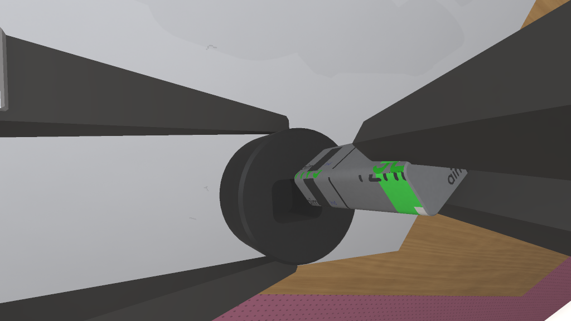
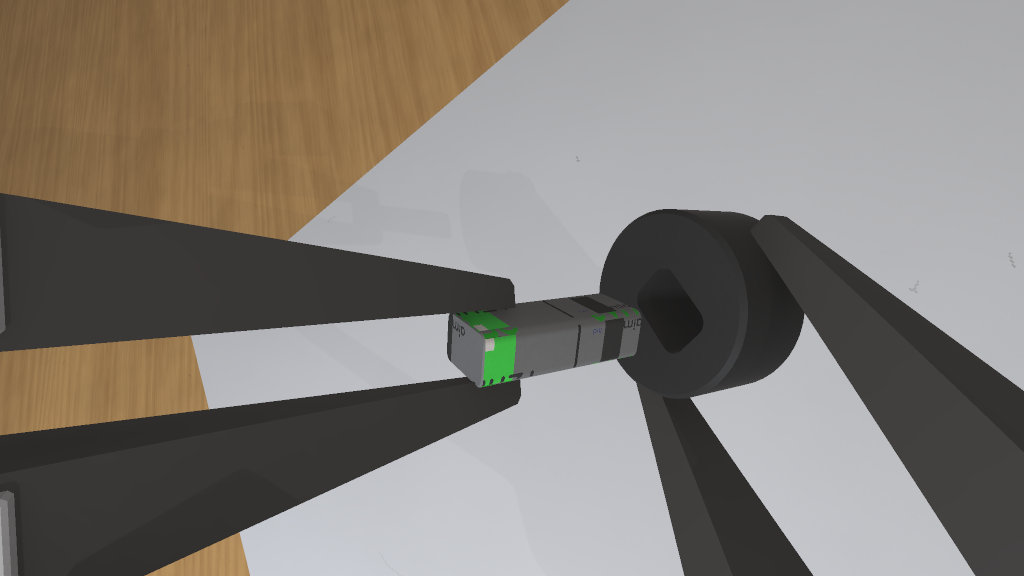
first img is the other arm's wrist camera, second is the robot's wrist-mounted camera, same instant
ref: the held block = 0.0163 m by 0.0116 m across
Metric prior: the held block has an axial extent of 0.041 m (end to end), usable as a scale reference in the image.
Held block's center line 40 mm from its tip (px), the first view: (435, 168)
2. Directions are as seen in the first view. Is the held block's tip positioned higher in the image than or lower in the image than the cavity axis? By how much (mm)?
Higher, 8 mm
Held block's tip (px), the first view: (320, 176)
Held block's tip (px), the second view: (616, 323)
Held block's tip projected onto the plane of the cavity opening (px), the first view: (303, 176)
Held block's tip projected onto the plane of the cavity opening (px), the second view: (645, 320)
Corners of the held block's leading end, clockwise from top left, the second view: (597, 291), (643, 311), (636, 358), (591, 333)
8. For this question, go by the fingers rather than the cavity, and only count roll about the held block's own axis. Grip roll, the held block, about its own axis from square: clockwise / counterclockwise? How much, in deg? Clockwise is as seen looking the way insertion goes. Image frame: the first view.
Clockwise, 19 deg
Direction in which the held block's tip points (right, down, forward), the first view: [-0.44, 0.09, 0.90]
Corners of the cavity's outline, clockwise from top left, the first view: (271, 180), (320, 176), (323, 217), (273, 225)
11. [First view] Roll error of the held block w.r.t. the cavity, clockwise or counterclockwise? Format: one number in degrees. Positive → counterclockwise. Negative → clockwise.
34
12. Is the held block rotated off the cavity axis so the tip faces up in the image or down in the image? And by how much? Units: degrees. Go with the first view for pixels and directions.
Down, 2 deg
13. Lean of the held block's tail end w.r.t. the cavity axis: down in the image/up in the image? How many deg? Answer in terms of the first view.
Up, 2 deg
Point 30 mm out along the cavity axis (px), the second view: (569, 320)
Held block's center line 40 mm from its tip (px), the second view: (468, 347)
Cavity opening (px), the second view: (668, 310)
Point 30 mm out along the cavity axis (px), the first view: (359, 208)
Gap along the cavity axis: 10 mm
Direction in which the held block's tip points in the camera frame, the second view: [0.85, -0.09, 0.52]
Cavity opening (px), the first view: (298, 199)
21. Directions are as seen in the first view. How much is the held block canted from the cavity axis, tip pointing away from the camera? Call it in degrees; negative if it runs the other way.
1
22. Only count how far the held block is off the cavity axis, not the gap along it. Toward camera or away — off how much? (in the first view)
2 mm away from the camera.
